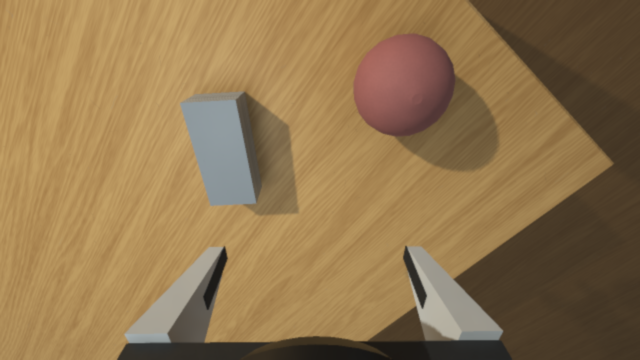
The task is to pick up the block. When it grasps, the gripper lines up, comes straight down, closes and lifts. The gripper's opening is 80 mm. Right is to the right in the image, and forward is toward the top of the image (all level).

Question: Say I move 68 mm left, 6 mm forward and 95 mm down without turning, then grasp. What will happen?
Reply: It's held firmly, and lifts cleanly.

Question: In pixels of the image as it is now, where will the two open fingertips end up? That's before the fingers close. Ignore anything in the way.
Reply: (169, 155) and (277, 155)

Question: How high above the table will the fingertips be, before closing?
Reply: 5 mm
